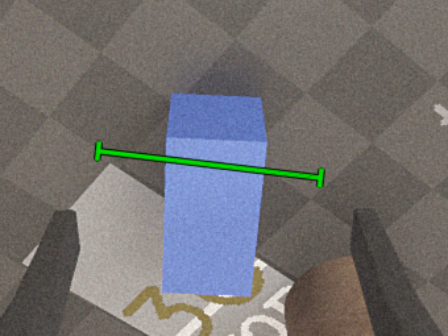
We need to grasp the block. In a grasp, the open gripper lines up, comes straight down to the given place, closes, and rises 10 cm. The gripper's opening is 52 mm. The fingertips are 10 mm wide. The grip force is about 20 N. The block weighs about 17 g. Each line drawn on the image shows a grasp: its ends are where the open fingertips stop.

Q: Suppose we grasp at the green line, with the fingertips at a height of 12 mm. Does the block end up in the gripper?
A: Yes
